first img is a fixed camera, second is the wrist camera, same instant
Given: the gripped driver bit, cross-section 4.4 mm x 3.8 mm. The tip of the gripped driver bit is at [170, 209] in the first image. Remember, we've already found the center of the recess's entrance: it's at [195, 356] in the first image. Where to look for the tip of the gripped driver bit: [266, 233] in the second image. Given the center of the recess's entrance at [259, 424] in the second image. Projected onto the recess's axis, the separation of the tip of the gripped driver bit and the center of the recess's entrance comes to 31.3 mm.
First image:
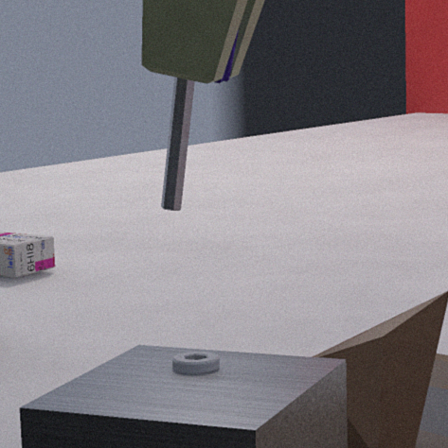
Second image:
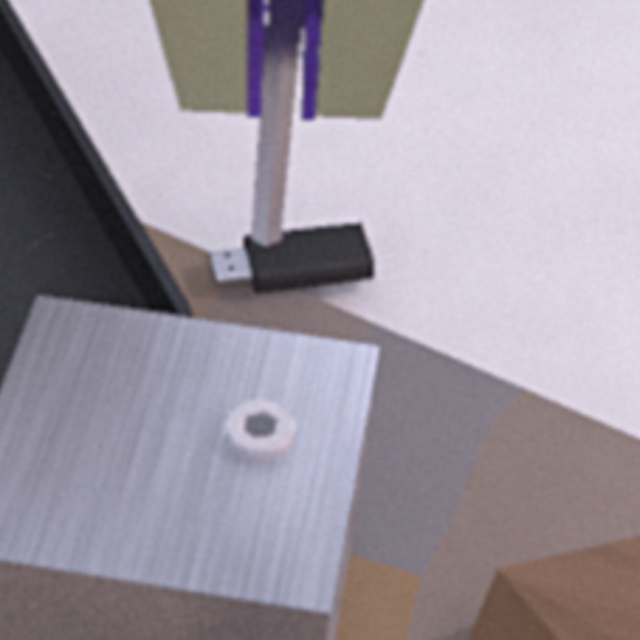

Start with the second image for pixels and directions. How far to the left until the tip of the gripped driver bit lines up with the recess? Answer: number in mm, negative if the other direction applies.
0
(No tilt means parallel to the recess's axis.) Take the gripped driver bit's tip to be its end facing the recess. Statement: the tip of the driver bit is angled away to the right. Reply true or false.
false
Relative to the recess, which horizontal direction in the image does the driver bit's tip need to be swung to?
Right
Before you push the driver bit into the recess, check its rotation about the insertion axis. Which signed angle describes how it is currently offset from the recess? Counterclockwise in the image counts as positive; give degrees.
+9°
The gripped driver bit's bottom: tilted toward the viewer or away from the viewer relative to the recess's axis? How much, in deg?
8° away
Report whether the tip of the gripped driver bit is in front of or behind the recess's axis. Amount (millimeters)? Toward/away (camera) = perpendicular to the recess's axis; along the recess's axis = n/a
4 mm behind
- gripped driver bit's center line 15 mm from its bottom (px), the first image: [178, 137]
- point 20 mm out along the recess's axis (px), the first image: [192, 263]
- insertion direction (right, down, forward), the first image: [0.04, 0.98, 0.17]
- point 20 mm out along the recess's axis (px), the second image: [262, 322]
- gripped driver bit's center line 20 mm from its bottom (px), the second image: [276, 114]
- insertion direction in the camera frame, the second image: [-0.04, 0.56, 0.83]
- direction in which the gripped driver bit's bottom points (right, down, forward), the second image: [-0.08, 0.44, 0.89]
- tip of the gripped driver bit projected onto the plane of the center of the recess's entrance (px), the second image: [261, 401]
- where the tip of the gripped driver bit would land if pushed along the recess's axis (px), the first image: [176, 356]
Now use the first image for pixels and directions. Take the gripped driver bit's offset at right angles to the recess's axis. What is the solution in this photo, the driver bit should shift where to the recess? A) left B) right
B
